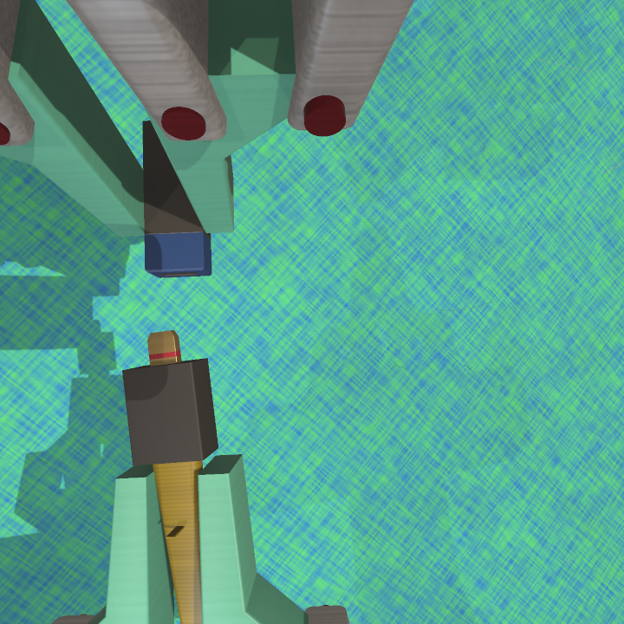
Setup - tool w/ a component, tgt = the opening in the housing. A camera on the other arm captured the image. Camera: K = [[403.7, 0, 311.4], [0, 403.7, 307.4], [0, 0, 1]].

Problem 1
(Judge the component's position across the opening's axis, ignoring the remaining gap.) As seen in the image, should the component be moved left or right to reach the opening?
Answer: Right

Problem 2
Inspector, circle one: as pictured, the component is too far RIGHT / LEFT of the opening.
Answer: Left

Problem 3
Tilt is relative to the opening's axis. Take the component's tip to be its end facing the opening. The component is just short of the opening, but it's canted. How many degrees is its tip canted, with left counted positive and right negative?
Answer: +5°

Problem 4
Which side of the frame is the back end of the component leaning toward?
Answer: Right
